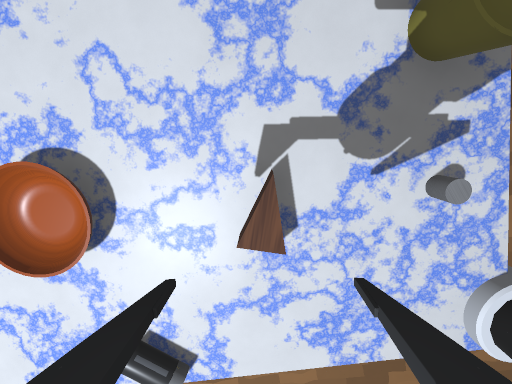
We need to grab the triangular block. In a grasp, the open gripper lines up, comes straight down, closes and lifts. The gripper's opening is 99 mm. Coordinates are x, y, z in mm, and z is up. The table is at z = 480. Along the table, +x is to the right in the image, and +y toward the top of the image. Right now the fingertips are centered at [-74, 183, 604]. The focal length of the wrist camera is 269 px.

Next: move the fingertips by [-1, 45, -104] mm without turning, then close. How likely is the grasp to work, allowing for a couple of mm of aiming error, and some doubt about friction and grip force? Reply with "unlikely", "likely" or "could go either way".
likely

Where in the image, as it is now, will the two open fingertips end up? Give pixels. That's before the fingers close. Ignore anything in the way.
[207, 177] and [316, 176]

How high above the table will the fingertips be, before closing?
20 mm
